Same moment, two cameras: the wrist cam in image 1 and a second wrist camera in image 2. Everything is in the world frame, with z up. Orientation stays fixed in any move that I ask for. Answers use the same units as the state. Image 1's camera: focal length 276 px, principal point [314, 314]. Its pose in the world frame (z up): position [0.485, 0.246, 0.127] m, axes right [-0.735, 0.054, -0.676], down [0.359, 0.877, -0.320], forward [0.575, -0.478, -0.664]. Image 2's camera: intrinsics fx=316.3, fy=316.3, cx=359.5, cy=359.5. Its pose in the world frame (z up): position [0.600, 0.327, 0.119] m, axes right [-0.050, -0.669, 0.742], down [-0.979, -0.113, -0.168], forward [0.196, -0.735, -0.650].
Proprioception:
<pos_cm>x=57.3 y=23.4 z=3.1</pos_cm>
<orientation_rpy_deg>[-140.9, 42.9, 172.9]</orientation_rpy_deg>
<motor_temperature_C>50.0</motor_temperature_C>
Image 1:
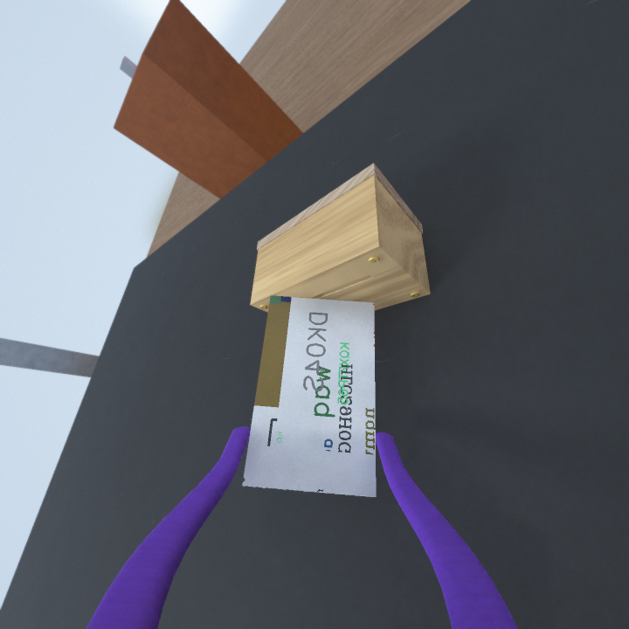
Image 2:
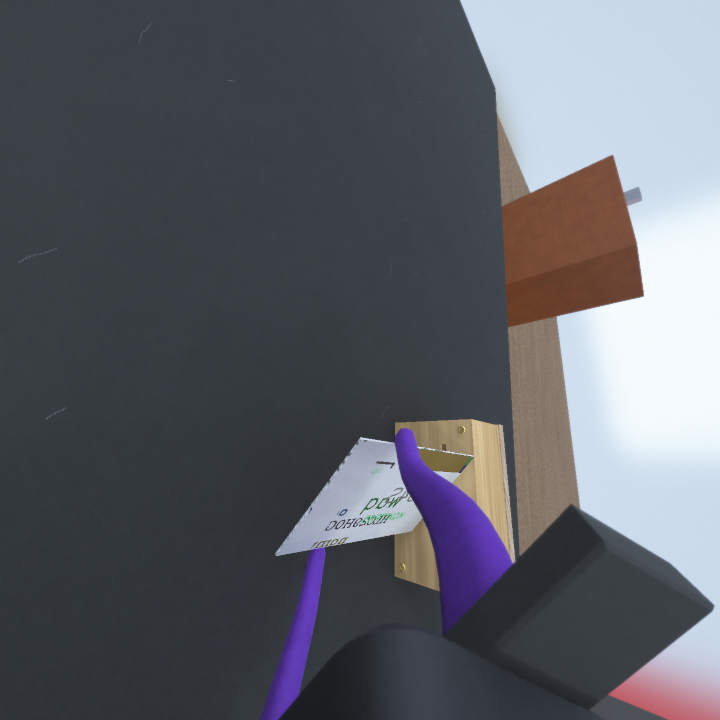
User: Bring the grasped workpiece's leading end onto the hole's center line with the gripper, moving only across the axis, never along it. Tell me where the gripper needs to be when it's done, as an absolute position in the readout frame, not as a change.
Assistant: x=57.0 y=23.4 z=3.3
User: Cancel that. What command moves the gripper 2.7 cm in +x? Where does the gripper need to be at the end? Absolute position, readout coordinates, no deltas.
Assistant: x=60.0 y=23.4 z=3.1
